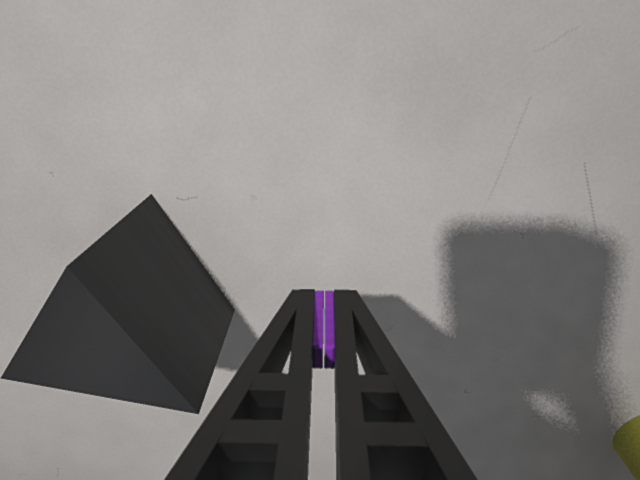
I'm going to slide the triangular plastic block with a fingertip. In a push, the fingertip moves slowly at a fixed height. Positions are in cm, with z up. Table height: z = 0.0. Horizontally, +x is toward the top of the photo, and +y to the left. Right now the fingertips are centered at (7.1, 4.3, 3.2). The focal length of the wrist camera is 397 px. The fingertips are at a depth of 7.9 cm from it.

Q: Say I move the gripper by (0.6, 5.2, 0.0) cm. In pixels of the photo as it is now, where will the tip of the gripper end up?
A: (55, 270)

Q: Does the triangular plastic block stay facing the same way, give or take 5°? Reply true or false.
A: false
